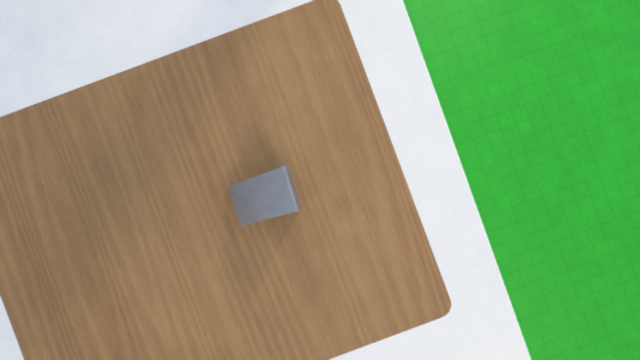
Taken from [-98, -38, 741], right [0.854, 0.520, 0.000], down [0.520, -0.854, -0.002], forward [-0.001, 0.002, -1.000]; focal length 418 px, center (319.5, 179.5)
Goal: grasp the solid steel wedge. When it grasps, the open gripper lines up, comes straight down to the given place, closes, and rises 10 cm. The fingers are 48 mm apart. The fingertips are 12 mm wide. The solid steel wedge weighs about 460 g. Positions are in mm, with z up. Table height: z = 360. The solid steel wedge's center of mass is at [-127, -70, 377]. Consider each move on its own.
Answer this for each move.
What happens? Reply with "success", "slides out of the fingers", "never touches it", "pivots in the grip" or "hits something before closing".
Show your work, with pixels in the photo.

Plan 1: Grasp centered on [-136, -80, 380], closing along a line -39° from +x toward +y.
Open fingertips: [247, 173] and [266, 225]
Their height above the table: 20 mm
Way in: clear.
The fingers overlap it by 9 mm from their tips.
Width at the pads: 37 mm
Once gripped, the pads press on it head-on.
Weight: about 460 g
Center of mass: [272, 194], 12 mm horizontally from the middle of where it's gripped
The pads can hold that.
Answer: success

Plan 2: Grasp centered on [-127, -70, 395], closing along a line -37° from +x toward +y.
Open fingertips: [258, 168] and [280, 222]
Their height above the table: 35 mm
Way in: clear.
The fingers overlap it by 6 mm from their tips.
Width at the pads: 37 mm
Once gripped, the pads press on it about 5° from head-on.
Weight: about 460 g
Center of mass: [272, 194], 5 mm horizontally from the middle of where it's gripped
The pads can hold that.
Answer: success
